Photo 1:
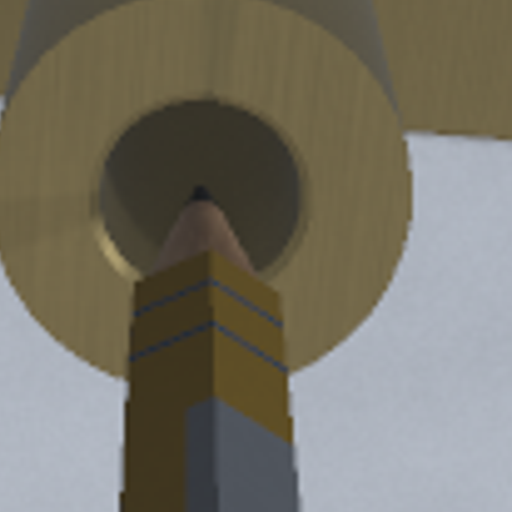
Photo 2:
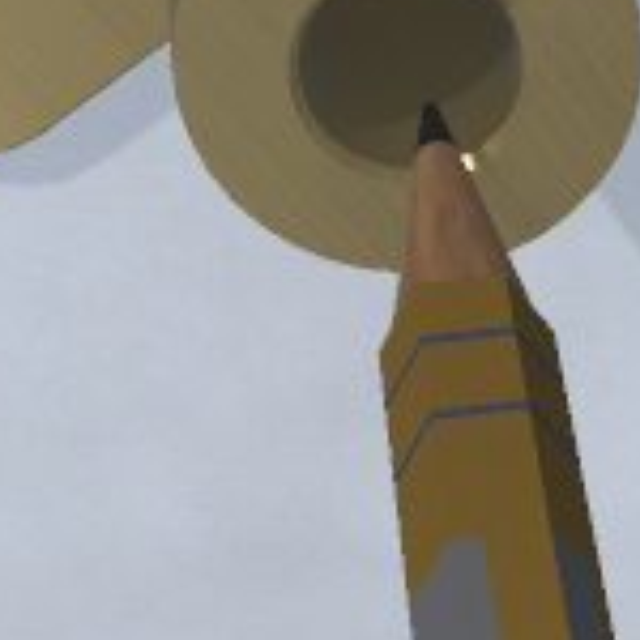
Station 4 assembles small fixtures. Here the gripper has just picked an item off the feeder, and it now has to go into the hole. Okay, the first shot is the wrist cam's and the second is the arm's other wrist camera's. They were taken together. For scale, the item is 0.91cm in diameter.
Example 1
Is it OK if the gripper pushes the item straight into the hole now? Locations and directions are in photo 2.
Yes. It's lined up and straight, so guide it straight in.
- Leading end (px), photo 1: (200, 192)
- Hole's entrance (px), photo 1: (200, 201)
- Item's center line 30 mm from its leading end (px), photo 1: (204, 411)
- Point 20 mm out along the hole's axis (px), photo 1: (200, 335)
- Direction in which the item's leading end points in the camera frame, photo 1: [-0.01, -0.45, 0.89]
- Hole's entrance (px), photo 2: (413, 76)
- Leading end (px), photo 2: (430, 109)
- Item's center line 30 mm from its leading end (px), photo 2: (488, 479)
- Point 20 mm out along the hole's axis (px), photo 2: (449, 303)
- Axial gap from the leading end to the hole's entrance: 2 mm
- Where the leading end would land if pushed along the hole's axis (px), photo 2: (427, 91)
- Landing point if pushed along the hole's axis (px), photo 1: (200, 182)

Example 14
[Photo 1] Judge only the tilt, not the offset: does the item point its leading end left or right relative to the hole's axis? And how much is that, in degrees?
0°
